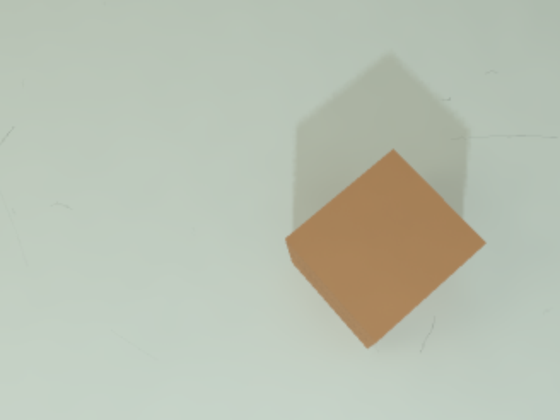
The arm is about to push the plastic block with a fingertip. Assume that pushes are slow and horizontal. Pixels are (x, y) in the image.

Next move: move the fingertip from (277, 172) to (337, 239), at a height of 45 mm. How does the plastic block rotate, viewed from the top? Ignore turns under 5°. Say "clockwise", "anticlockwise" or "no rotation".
anticlockwise
